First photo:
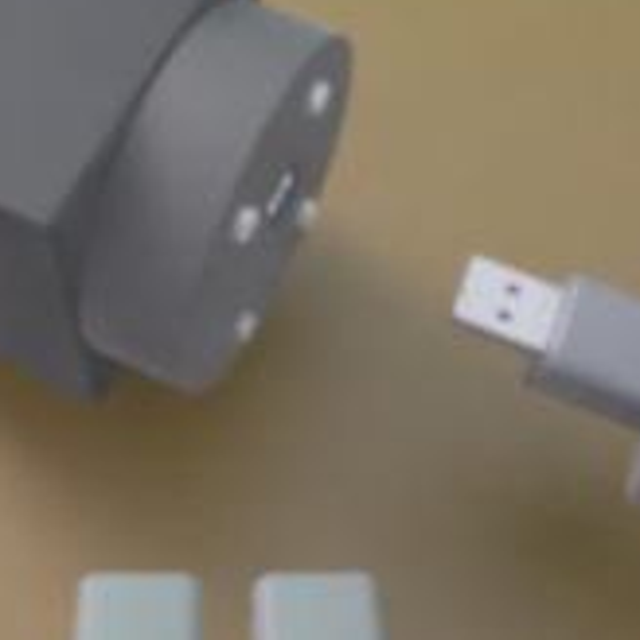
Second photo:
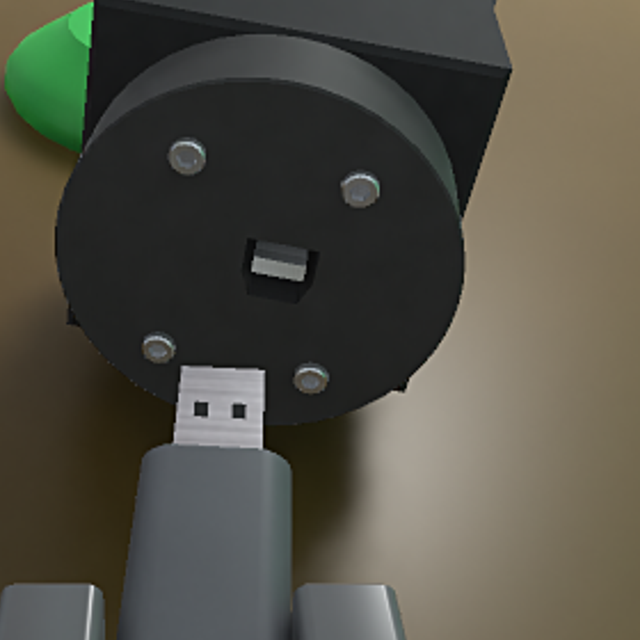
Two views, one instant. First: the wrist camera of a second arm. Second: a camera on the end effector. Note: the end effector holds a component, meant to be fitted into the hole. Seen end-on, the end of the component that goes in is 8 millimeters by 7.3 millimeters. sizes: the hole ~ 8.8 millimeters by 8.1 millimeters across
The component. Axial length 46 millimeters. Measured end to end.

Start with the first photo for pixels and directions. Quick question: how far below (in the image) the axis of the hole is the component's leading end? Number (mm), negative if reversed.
2.7
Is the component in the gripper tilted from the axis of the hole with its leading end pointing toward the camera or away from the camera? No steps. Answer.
toward
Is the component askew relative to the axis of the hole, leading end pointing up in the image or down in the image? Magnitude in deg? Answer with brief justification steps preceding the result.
Leading end at (458, 294)
20 mm back along its center line: (606, 353)
If it were straight, that would be at (608, 357)
The difference has a component of 3.3 px up in the image
At about 8.17 px/mm, that's 3.3 / 8.17 = 0.4 mm
Its rear end leans asin(0.4 / 20) = 1° that way, so its leading end points down in the image
Answer: 1° down
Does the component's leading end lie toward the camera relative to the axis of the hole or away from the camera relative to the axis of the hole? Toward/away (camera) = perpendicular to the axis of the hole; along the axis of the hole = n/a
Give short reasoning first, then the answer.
The first photo: leading end at (458, 294), hole at (285, 197)
The second photo: leading end at (222, 391), hole at (277, 272)
Let g be the gap along the axis, d the offset away from the first photo's camera, and s the offset downward in the first photo
s ≈ 2.7 mm
In the first photo it looks 24.2 mm out along the axis: 0.98 g + 0.2 d = 24.2
In the second photo it looks 12.5 mm out along the axis: 0.55 g + 0.76 d + 0.36 s = 12.5
Solving: g = 25.3 mm, d = -3.2 mm
Answer: toward
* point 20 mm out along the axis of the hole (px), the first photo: (429, 257)
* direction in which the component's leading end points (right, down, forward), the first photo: [-0.92, -0.37, 0.12]
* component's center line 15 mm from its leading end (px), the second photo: (213, 517)
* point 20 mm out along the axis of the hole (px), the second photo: (263, 376)
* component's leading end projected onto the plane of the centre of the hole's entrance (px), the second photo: (248, 257)
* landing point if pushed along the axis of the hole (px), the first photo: (272, 214)
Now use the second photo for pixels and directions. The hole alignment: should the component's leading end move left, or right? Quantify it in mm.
3.8 mm right
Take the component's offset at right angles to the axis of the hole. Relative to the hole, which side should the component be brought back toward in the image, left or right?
Right
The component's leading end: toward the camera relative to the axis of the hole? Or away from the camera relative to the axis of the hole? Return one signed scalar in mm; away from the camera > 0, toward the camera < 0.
-1.5
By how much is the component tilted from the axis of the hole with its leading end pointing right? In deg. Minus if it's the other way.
-5
